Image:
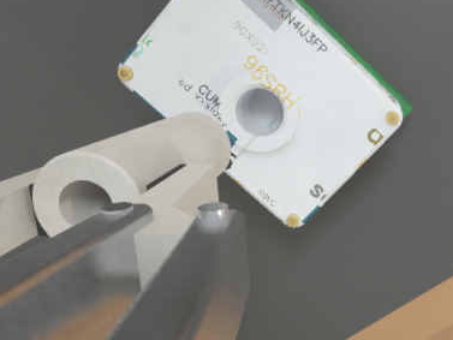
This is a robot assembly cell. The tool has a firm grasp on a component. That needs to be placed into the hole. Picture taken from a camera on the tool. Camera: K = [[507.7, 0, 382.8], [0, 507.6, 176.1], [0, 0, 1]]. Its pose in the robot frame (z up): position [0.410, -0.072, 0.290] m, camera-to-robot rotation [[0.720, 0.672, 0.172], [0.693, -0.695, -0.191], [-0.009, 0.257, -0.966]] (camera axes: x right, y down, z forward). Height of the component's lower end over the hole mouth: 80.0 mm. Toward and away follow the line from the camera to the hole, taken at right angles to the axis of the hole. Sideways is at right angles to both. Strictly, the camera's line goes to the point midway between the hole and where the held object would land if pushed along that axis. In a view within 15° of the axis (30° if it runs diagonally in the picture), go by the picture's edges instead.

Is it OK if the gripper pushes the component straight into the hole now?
Yes. It's lined up and straight, so guide it straight in.
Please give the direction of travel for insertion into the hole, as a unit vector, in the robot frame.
[0.00, 0.00, -1.00]
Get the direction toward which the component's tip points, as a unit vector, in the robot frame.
[0.00, 0.00, -1.00]
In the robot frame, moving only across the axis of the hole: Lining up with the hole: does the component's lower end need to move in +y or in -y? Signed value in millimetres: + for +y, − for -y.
-0.1
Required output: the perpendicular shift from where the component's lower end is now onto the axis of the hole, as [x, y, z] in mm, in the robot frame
[0.1, -0.1, 0.0]
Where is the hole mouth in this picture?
(258, 113)
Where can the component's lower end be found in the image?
(195, 147)
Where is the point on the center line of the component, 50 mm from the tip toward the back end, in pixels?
(109, 194)
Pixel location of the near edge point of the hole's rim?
(279, 101)
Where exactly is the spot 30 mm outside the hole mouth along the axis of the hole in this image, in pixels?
(240, 123)
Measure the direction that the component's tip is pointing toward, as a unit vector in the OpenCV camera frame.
[0.01, -0.26, 0.97]
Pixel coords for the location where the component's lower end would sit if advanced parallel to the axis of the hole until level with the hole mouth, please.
(258, 112)
